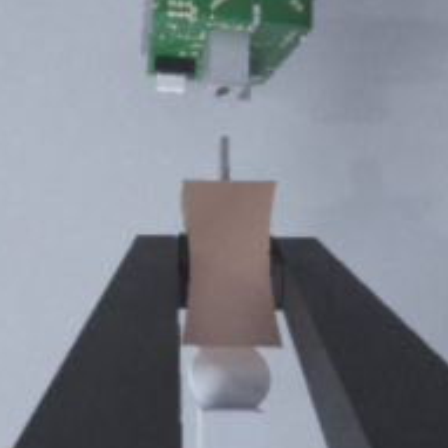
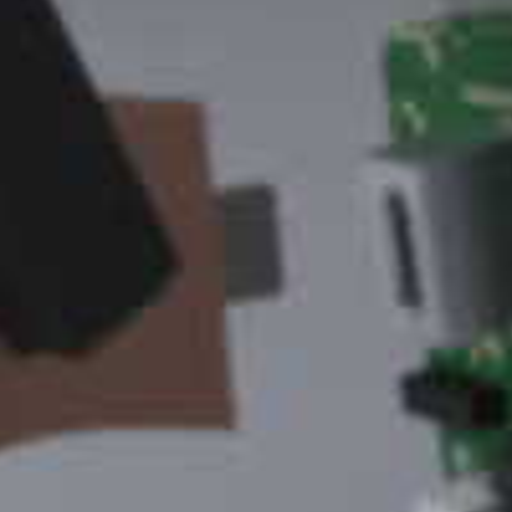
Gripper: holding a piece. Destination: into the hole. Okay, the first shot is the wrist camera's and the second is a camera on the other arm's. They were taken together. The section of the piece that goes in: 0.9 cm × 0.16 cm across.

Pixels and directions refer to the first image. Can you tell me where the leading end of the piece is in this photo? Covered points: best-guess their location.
[223, 141]
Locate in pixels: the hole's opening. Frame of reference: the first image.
[223, 92]
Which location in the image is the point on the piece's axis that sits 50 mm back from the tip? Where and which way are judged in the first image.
[227, 399]
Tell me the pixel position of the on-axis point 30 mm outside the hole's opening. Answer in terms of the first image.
[216, 230]
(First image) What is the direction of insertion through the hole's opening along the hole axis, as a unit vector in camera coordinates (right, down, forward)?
[0.06, -0.98, 0.21]
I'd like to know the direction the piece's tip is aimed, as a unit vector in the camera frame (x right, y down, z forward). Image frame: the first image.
[0.02, -0.94, 0.34]
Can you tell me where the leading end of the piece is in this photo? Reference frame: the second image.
[274, 238]
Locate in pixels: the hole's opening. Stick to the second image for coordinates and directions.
[401, 253]
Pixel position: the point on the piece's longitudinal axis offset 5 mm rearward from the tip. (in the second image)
[220, 247]
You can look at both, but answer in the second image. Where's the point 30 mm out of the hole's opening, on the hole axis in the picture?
[75, 363]
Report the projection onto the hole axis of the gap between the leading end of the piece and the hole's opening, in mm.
12 mm
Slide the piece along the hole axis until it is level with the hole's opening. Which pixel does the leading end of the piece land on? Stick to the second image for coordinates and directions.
[393, 200]
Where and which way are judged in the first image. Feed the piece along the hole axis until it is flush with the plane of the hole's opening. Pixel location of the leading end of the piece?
[225, 88]
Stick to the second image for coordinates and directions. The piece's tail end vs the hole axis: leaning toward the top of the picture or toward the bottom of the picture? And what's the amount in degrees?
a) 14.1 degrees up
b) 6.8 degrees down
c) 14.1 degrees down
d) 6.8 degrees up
d
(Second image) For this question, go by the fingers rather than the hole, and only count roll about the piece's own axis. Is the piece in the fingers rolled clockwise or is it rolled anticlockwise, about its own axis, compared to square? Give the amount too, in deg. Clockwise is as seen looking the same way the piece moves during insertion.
0.0 degrees
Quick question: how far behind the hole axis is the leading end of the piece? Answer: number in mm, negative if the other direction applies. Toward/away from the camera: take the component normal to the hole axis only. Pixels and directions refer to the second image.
-1
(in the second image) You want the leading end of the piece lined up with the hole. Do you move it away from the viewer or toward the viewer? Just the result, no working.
Away
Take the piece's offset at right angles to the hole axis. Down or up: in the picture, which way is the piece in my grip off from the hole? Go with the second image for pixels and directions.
up
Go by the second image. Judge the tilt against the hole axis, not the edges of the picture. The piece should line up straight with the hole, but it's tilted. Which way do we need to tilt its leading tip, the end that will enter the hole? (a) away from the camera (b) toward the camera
b
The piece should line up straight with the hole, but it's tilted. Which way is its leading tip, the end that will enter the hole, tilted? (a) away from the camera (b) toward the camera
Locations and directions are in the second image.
a
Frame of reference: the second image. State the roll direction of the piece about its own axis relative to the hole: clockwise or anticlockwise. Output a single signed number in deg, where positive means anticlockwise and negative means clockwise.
3.9
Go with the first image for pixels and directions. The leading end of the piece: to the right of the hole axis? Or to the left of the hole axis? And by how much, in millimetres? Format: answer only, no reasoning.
Right, 1 mm
